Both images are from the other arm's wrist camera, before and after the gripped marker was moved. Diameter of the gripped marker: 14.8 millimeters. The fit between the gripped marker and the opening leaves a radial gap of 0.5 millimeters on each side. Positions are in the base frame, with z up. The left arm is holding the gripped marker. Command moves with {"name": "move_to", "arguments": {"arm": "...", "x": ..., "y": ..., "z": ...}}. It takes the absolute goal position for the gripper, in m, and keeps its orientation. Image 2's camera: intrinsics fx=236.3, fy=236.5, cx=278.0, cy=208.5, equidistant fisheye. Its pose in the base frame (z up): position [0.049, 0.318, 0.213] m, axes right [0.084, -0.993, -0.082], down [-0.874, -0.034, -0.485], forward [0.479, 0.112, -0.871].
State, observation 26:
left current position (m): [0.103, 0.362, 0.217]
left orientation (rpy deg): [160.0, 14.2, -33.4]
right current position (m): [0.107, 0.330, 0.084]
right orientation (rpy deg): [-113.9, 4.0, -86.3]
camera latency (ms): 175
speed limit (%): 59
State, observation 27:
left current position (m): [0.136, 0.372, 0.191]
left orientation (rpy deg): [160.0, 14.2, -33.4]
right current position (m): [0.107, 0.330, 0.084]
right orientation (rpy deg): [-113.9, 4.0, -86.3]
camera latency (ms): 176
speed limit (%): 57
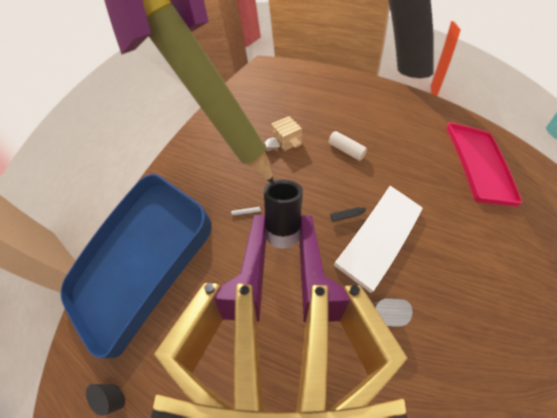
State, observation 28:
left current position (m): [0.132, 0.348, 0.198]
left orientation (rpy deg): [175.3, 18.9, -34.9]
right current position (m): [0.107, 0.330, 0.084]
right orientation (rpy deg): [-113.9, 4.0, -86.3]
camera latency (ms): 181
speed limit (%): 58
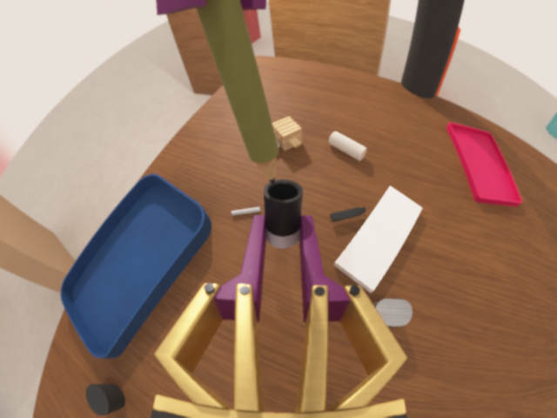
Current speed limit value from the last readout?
58%
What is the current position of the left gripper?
[0.132, 0.348, 0.198]
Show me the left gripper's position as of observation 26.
[0.103, 0.362, 0.217]
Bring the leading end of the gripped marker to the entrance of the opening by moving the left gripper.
{"name": "move_to", "arguments": {"arm": "left", "x": 0.127, "y": 0.342, "z": 0.199}}
